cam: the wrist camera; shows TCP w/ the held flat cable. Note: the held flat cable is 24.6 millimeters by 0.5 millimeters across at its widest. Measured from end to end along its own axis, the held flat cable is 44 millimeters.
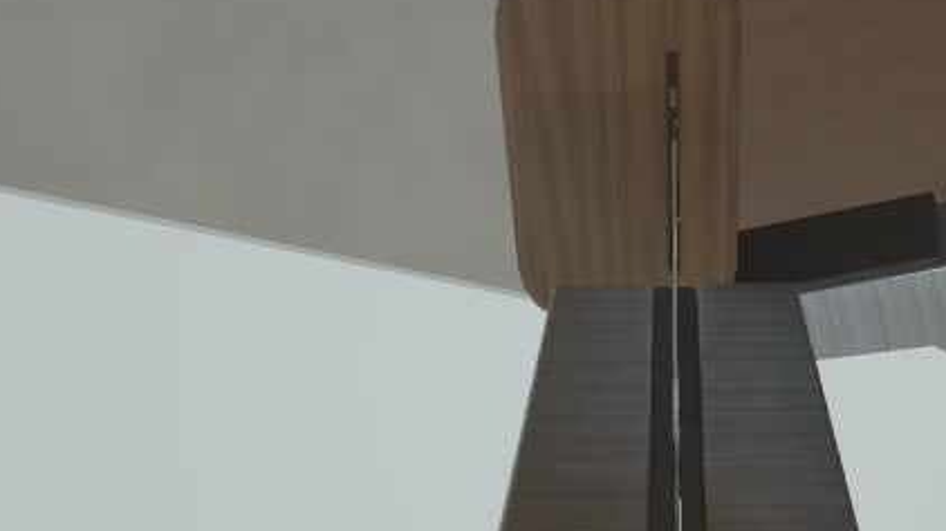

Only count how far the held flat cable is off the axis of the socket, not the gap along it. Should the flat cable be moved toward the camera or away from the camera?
toward the camera
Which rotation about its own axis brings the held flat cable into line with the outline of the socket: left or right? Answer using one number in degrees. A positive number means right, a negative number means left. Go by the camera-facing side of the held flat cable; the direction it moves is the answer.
0
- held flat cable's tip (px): (674, 197)
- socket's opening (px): (673, 168)
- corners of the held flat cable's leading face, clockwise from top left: (670, 92), (676, 92), (678, 291), (673, 291)
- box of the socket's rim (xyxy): [666, 53, 679, 271]
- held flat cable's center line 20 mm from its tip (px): (675, 316)
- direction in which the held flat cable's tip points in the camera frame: [0.00, -0.63, 0.78]
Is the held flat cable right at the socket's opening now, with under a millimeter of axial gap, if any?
yes
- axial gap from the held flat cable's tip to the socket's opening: 0.2 mm
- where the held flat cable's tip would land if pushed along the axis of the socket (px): (674, 196)
